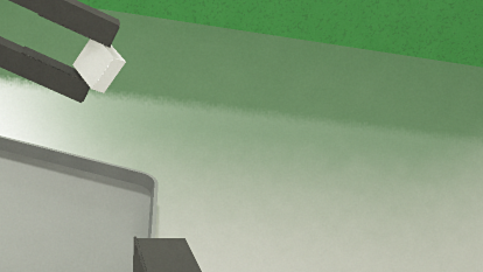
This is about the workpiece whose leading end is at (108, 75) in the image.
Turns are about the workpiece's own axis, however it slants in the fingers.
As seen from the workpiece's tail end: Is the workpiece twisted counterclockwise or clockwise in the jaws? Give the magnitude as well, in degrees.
Counterclockwise, 8°

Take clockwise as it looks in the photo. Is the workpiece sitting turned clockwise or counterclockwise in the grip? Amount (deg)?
Clockwise, 8°

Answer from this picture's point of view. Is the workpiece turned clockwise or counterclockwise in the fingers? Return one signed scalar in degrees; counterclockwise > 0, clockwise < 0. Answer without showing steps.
-8

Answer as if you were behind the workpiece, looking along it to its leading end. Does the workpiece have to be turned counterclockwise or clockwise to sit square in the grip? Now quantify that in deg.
Clockwise, 8°
